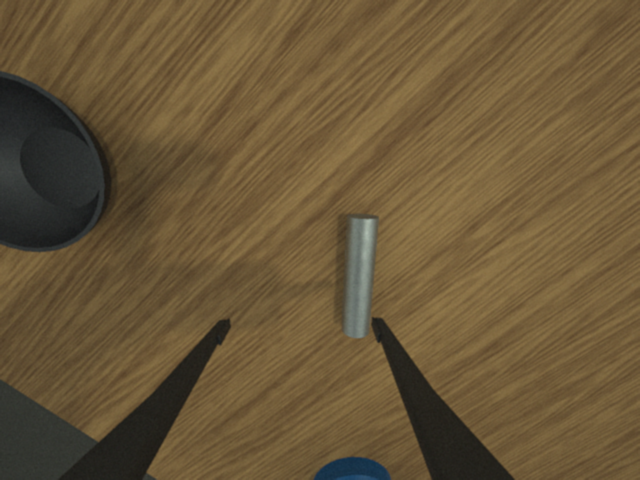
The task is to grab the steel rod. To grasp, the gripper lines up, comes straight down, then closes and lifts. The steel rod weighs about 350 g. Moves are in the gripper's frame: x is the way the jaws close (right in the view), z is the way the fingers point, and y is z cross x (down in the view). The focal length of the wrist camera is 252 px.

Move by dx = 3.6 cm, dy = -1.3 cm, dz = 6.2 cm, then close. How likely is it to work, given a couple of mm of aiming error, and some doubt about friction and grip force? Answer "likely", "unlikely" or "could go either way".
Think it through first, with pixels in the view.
Open fingertips: (296, 266) and (398, 264)
Their height above the table: 0.3 cm
Way in: clear.
The fingers overlap it by 2.1 cm from their tips.
Width at the pads: 2.4 cm
Once gripped, the pads press on it head-on.
Weight: about 350 g
Center of mass: (358, 276), 0.6 cm horizontally from the middle of where it's gripped
The pads can hold that.
Answer: likely
